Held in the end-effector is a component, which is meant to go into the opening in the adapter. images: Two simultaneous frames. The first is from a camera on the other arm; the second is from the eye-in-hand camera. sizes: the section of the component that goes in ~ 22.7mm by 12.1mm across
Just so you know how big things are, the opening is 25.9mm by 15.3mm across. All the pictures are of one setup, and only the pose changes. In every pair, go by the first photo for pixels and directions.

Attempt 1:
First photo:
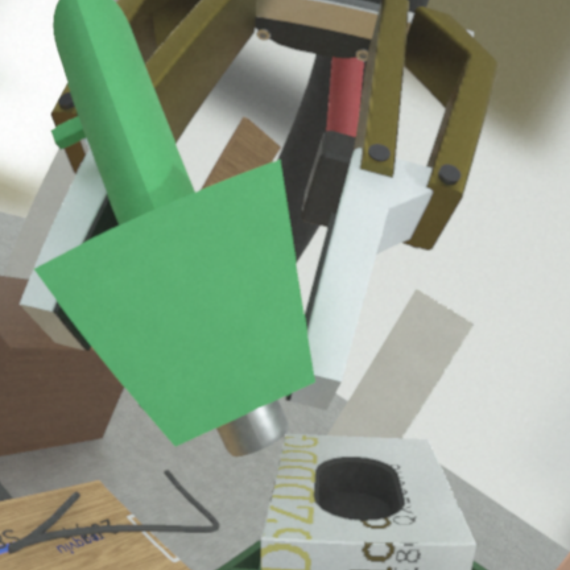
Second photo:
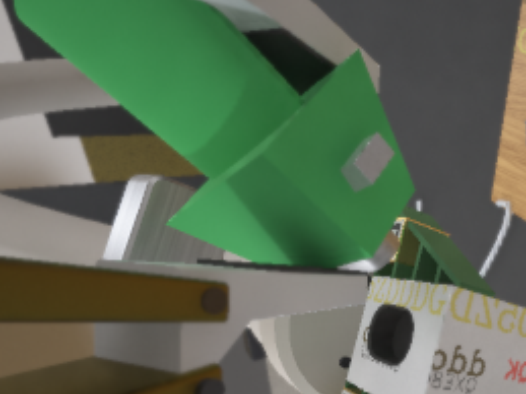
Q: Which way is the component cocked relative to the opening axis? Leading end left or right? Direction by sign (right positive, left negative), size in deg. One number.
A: 25
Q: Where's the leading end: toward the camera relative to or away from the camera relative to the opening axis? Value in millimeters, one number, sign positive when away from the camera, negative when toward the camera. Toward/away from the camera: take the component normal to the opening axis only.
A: 0
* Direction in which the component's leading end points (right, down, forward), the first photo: [0.38, 0.90, 0.23]

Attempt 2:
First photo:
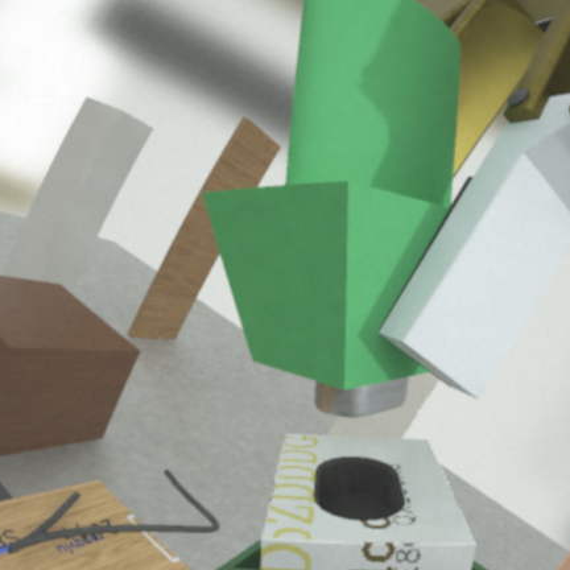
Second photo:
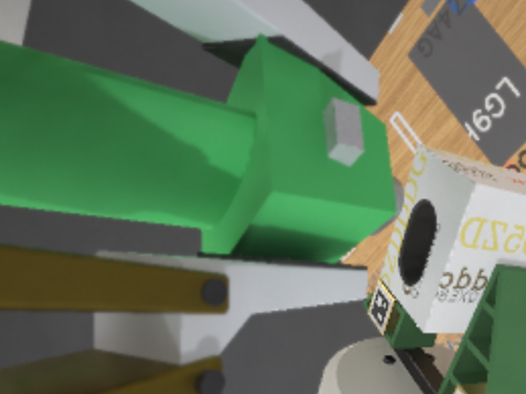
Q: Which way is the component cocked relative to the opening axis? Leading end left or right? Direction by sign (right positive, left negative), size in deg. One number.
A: -2
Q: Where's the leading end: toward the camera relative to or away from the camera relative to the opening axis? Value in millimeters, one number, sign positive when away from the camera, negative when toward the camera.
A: 9
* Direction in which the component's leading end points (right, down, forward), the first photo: [-0.08, 0.97, 0.25]

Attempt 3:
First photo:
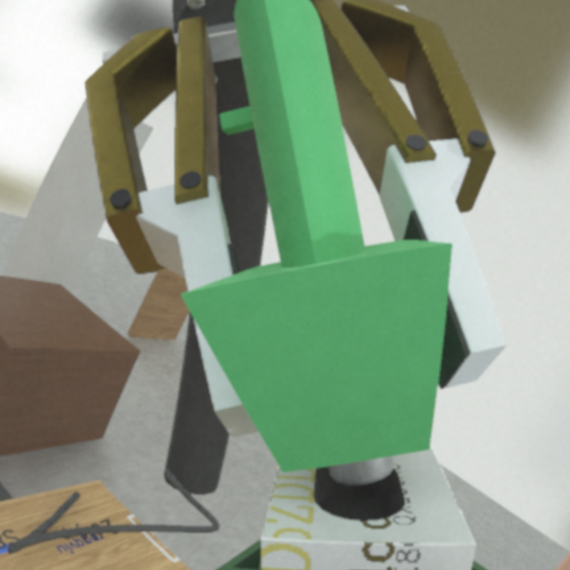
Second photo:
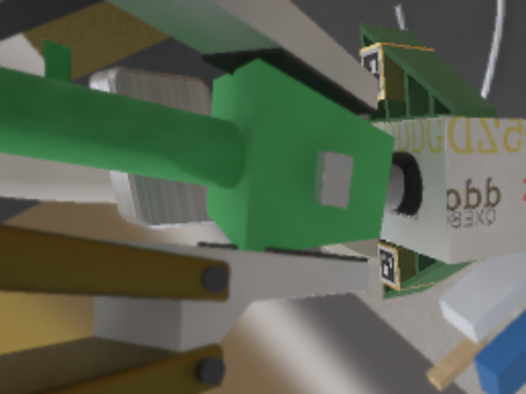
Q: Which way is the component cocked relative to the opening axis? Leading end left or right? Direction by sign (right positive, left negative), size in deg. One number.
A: 13
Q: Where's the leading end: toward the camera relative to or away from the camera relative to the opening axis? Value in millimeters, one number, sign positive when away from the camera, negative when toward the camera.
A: 2
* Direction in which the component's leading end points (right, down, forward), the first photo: [0.18, 0.94, 0.27]

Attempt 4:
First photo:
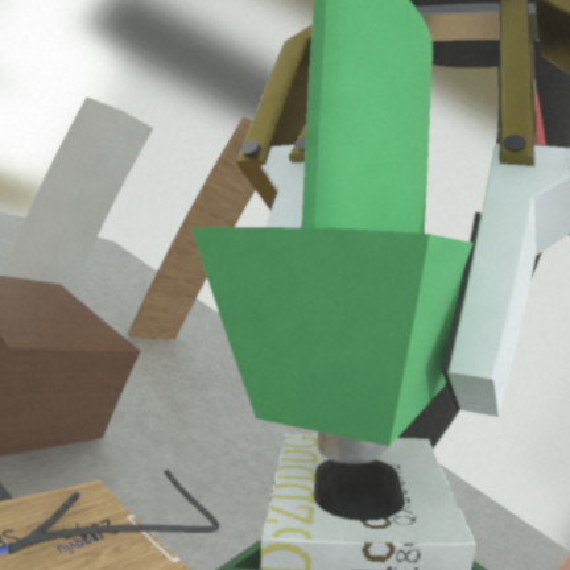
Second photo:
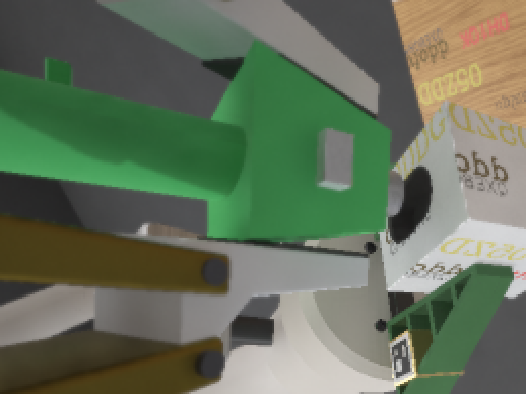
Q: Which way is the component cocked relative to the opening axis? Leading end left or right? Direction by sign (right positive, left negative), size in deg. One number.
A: 0
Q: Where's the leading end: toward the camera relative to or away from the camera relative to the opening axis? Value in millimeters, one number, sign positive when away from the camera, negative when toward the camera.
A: 2
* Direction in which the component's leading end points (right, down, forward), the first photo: [-0.05, 0.96, 0.27]

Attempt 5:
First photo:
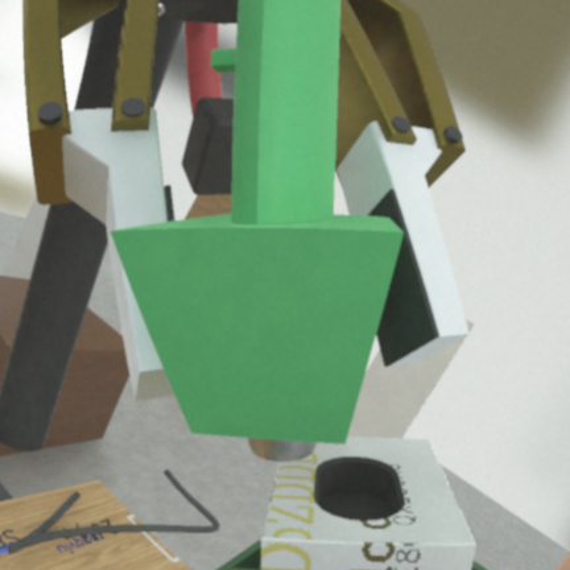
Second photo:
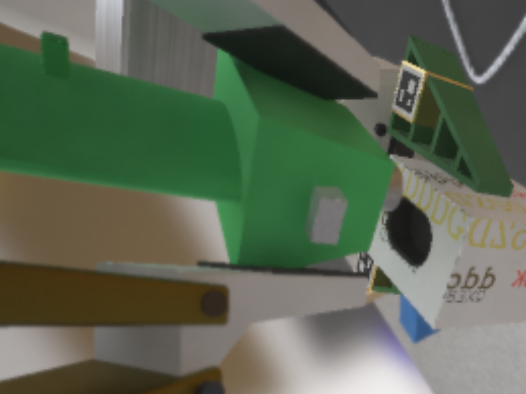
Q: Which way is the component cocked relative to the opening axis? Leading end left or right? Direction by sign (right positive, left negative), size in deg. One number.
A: 1
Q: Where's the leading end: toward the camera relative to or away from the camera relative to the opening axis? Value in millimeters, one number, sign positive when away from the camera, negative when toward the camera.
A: -1
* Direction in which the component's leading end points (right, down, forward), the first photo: [-0.03, 0.94, 0.35]
